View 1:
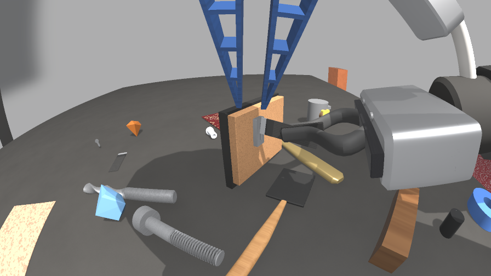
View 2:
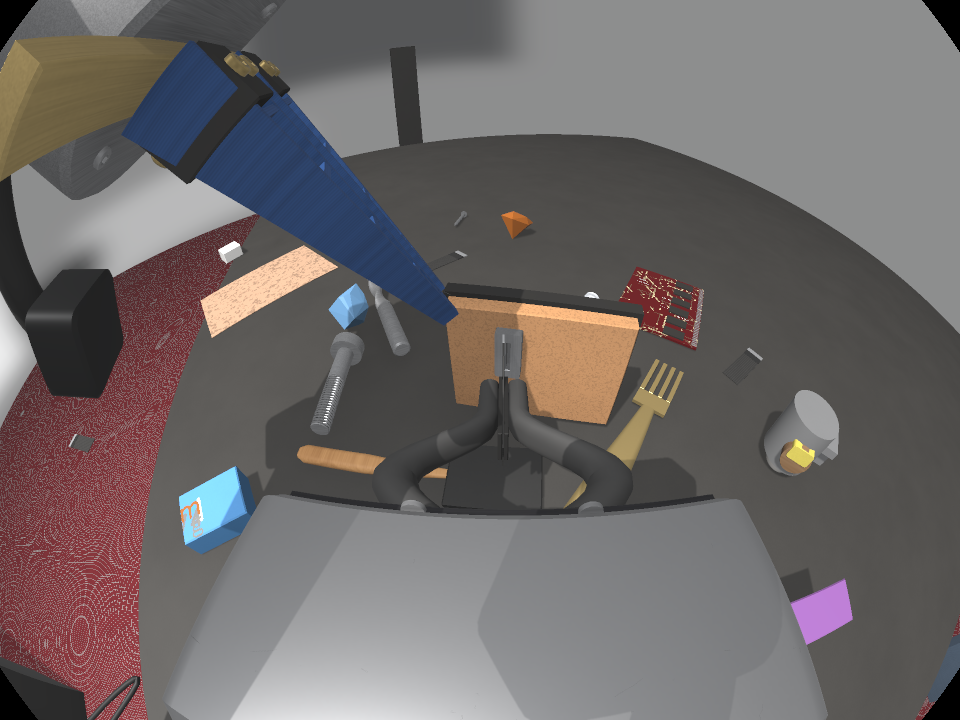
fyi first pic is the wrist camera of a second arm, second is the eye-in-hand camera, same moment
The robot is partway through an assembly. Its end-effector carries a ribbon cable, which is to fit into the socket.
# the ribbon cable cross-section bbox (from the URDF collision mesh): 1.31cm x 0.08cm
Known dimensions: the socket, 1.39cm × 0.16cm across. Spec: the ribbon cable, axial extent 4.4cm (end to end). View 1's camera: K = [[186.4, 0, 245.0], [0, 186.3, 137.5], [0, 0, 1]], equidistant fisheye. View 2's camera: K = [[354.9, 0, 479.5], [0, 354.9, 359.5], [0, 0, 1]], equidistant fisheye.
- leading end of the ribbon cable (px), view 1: (260, 125)
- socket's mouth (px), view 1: (260, 131)
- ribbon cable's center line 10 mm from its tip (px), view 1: (273, 128)
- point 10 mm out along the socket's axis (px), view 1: (272, 134)
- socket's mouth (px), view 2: (507, 357)
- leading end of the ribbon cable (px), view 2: (503, 346)
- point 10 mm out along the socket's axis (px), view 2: (503, 375)
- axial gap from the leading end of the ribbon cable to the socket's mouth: 1.0 mm
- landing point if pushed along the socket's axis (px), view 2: (503, 345)
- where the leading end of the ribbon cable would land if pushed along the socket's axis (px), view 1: (259, 125)
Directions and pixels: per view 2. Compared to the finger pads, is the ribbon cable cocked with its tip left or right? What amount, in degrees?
0°
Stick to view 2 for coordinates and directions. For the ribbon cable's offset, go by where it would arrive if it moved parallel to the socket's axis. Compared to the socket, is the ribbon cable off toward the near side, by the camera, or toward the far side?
Toward the near side, 5.7 mm.
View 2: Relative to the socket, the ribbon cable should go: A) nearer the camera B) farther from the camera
B
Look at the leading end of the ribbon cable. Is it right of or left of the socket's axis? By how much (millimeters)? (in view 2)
left, 2.5 mm
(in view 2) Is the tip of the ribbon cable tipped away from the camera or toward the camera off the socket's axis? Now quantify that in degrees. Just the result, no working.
toward, 5°
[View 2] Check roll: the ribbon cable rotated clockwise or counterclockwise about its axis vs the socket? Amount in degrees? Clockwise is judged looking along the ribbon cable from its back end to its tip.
0°
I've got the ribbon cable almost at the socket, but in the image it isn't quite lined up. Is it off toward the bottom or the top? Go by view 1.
top
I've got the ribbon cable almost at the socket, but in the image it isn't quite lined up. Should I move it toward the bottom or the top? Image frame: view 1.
bottom
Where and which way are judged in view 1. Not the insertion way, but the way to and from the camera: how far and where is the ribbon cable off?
4.0 mm too close to the camera
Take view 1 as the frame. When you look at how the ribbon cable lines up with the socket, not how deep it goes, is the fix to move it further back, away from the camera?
Yes
